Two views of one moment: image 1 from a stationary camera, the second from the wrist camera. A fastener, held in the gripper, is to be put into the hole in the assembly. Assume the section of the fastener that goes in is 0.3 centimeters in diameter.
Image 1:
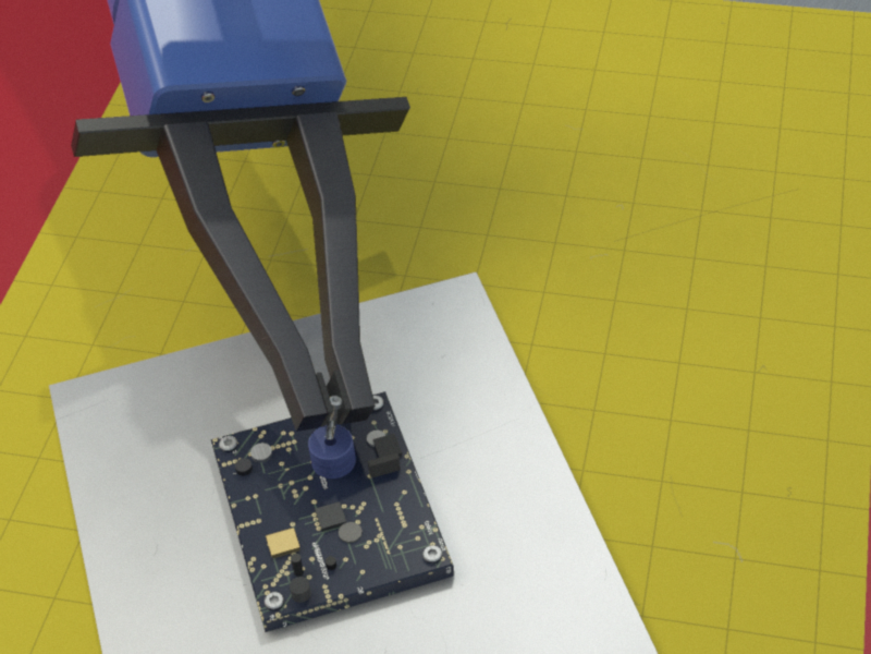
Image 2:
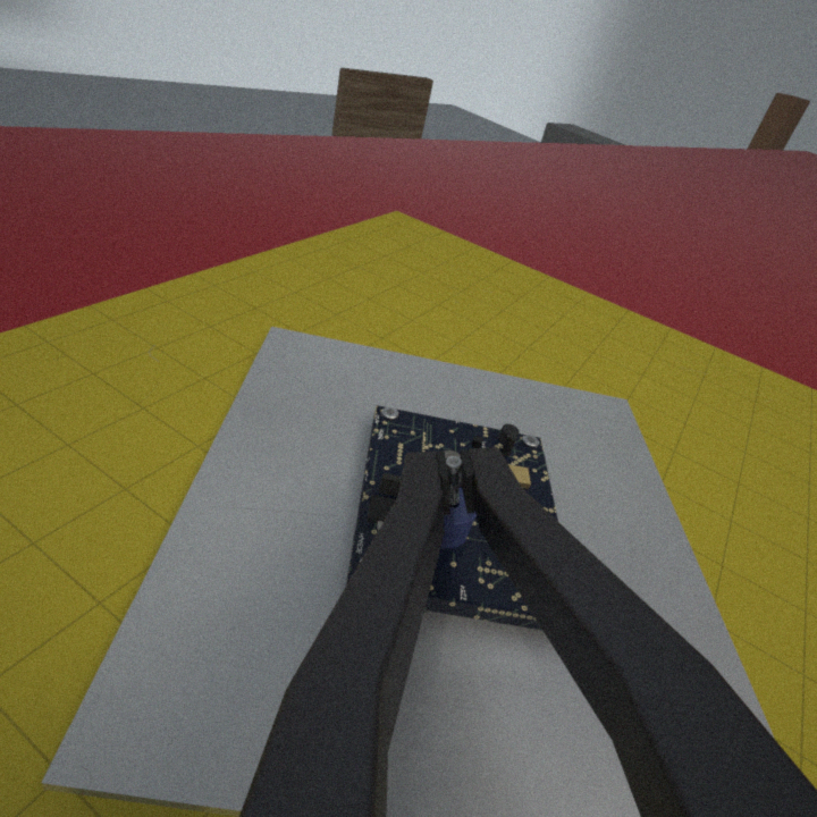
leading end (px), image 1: [329, 436]
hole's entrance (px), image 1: [330, 441]
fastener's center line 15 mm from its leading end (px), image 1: [334, 403]
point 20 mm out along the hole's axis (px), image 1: [324, 403]
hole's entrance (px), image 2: [452, 502]
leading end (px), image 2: [454, 500]
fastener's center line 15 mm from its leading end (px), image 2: [453, 465]
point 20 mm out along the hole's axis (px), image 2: [471, 452]
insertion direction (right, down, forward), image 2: [-0.20, 0.79, 0.58]
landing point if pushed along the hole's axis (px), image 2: [452, 504]
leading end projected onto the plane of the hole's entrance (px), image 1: [329, 439]

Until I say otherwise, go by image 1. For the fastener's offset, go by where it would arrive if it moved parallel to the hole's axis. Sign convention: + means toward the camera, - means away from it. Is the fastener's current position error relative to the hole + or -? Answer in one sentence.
The error is -.

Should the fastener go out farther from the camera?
No

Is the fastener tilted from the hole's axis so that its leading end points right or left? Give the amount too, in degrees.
left, 14°

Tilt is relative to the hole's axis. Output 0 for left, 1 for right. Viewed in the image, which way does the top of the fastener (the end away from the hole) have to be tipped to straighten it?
0

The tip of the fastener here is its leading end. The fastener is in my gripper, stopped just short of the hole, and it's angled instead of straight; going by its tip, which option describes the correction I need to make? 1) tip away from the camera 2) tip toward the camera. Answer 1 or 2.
1

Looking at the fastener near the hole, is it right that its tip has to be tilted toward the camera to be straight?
No

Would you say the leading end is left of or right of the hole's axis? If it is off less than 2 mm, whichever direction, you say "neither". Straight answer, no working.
neither

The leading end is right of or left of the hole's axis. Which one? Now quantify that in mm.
left, 0.2 mm
